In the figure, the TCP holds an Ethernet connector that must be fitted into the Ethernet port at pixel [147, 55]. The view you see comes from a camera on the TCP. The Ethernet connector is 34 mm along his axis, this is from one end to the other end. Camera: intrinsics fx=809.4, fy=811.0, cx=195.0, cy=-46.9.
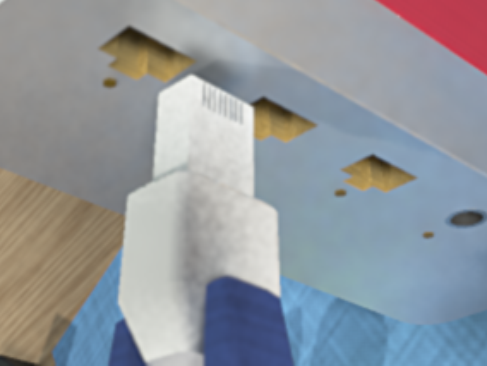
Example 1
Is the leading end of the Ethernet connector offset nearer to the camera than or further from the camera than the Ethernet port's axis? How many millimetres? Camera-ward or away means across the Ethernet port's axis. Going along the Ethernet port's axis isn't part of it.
further, 6.3 mm
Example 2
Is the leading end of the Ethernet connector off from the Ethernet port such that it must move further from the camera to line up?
no
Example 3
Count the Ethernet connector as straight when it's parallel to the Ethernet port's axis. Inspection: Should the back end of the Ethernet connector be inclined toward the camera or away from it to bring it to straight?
The back end should be inclined 2° toward the camera.
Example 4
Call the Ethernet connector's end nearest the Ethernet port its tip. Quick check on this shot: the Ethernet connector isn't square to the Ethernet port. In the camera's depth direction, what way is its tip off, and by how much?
Toward the camera, 2°
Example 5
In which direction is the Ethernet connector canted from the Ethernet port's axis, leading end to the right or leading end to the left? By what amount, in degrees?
right, 2°
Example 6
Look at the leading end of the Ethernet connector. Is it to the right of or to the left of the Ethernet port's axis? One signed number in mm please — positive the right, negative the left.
+8.1
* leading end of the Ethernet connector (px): (206, 98)
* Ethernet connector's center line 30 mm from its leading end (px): (200, 326)
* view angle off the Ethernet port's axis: 54°
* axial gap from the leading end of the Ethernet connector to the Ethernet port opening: 2.7 mm
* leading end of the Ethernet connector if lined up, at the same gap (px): (147, 71)
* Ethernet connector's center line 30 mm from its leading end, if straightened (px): (208, 323)
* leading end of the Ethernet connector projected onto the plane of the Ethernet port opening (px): (206, 82)
